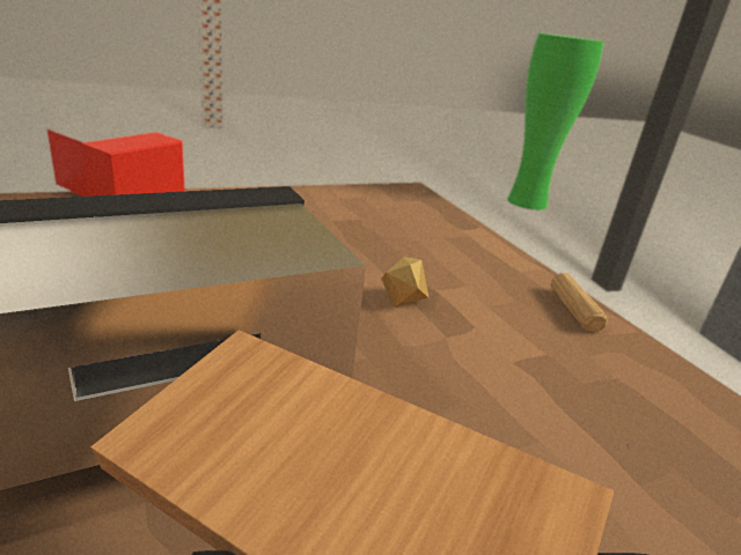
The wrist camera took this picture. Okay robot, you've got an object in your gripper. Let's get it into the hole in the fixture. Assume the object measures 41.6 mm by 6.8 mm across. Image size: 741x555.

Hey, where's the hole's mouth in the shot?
x=174, y=364
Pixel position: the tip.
x=176, y=391
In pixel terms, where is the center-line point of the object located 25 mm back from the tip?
x=259, y=436
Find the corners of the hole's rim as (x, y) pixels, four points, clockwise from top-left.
x=70, y=369, x=261, y=334, x=260, y=361, x=76, y=399
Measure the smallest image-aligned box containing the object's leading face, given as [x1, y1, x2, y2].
[90, 329, 242, 468]
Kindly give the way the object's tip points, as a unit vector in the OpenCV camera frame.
[-0.85, -0.27, 0.46]
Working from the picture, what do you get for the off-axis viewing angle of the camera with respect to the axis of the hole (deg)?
37
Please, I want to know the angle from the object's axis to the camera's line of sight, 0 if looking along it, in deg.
49
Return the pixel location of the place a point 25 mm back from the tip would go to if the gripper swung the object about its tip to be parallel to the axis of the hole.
x=200, y=472
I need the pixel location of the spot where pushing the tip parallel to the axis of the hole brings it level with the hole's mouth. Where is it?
x=168, y=364
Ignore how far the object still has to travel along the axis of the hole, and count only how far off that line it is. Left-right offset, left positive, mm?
1.3 mm
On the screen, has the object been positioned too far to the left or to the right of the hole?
It has been positioned too far to the left.
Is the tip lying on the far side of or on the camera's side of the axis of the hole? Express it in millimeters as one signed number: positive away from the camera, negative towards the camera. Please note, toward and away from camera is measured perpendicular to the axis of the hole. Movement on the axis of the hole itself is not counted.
-0.6
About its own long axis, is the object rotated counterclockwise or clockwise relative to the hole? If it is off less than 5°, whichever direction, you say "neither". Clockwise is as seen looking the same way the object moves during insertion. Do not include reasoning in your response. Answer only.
counterclockwise
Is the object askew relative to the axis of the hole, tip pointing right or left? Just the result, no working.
left
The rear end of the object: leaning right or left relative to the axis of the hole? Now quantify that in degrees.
30° right
